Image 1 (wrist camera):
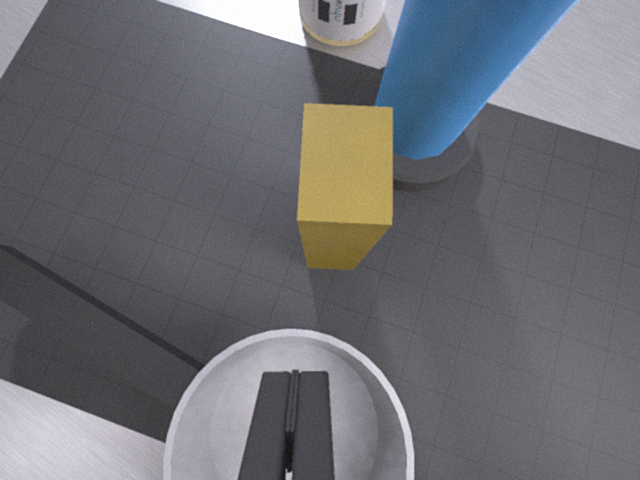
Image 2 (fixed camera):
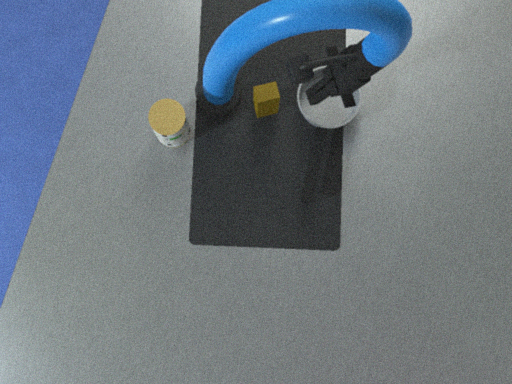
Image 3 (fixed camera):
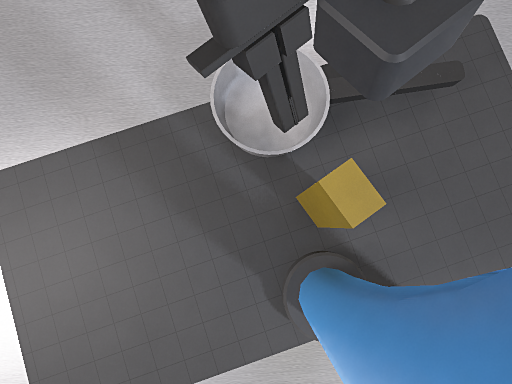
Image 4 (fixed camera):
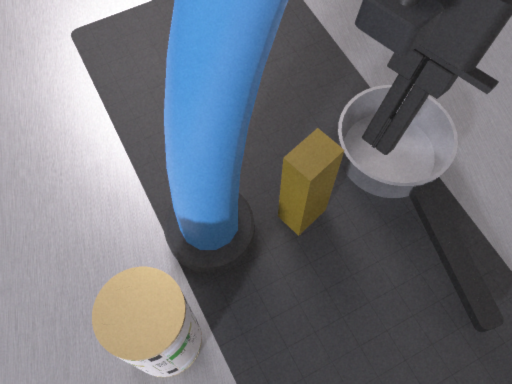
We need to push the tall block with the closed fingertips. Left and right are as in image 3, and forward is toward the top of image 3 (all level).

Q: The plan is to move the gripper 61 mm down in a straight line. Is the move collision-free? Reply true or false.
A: false
